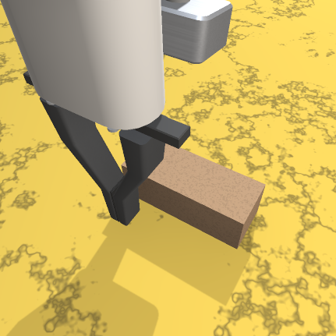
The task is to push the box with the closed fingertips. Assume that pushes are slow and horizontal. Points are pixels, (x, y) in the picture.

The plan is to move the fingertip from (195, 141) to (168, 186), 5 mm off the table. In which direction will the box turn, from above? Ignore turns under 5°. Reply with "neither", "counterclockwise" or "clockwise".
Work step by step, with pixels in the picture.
In the picture, it goes mostly down.
The center of mass is at (191, 188). Projected to the push's height, it's at (190, 197).
The push's line passes left of the center of mass.
Pushing down, left of the center of mass, turns it counterclockwise.
Answer: counterclockwise
